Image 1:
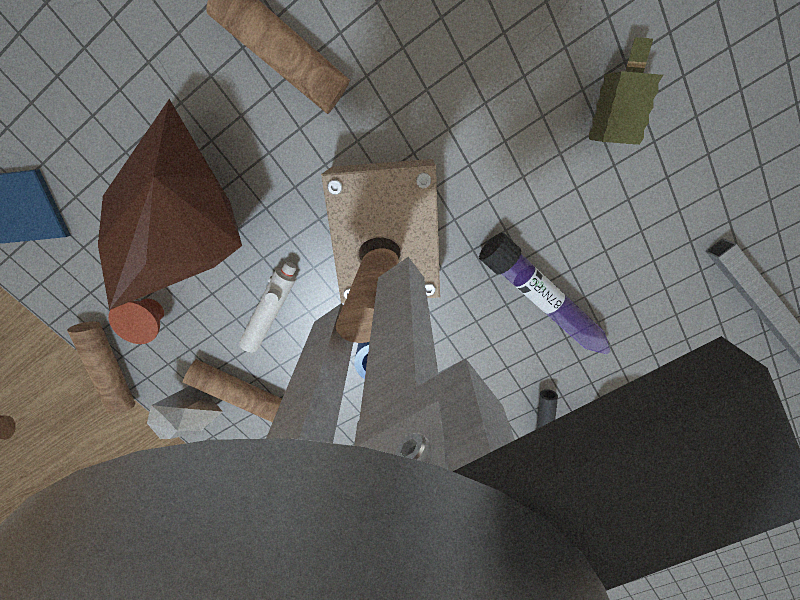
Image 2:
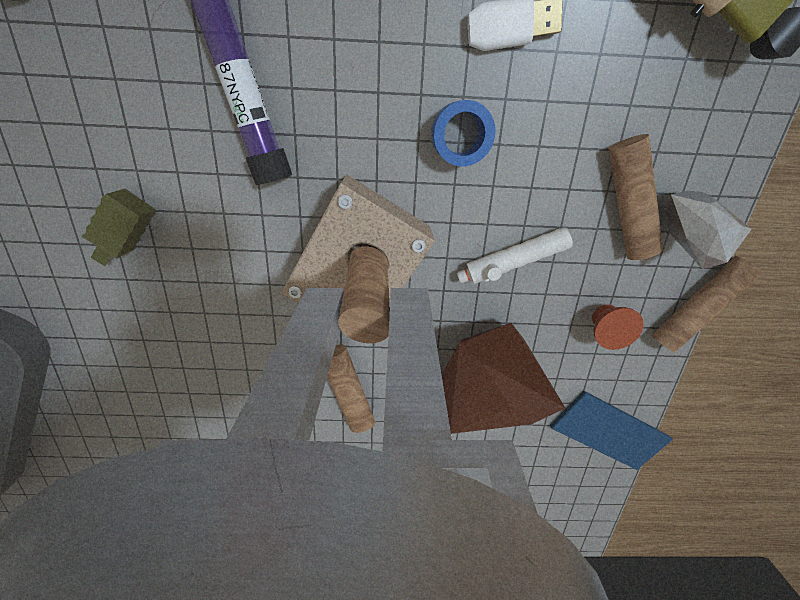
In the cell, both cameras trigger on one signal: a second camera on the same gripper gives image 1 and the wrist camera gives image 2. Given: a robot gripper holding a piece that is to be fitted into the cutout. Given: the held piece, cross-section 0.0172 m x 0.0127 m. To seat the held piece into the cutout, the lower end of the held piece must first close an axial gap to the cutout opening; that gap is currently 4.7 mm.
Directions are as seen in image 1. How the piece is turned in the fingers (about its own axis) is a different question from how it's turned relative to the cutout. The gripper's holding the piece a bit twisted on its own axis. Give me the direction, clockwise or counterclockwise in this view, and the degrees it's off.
Clockwise, 21°
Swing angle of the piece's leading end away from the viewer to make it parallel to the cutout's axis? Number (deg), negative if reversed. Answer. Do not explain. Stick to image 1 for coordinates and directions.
1
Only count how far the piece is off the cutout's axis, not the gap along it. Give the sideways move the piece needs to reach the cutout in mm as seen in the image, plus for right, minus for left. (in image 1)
-0.9 mm
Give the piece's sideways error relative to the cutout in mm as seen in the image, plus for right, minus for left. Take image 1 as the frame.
+0.9 mm
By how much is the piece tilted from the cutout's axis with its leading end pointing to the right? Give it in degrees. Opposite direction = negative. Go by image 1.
2
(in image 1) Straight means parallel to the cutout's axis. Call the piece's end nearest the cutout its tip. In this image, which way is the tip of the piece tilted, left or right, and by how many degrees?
Right, 2 degrees
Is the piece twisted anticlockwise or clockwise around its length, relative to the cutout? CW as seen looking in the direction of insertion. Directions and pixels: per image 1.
Anticlockwise
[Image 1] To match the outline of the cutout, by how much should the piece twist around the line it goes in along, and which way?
Clockwise, 11°.
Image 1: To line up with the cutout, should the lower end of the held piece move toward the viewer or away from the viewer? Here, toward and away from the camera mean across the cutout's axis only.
Toward
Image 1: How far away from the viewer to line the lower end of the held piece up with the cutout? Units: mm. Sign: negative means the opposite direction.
-2.2
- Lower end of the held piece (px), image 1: (379, 262)
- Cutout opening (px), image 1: (379, 253)
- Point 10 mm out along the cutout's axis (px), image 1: (378, 261)
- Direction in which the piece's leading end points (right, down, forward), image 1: [0.05, -0.43, 0.90]
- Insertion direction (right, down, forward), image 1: [0.02, -0.43, 0.90]
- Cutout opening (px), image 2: (367, 261)
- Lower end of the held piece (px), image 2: (368, 260)
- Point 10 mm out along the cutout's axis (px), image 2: (366, 269)
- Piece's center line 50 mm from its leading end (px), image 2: (365, 313)
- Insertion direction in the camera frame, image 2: [-0.02, -0.43, 0.90]
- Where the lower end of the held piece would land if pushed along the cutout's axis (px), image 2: (369, 256)
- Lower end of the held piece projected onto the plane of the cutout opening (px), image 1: (380, 258)
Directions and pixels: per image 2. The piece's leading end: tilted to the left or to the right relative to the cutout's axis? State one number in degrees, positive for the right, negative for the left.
-2
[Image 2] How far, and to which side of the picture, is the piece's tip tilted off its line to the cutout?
2° to the left
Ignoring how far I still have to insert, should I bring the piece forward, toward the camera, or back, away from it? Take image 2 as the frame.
I should bring it back.
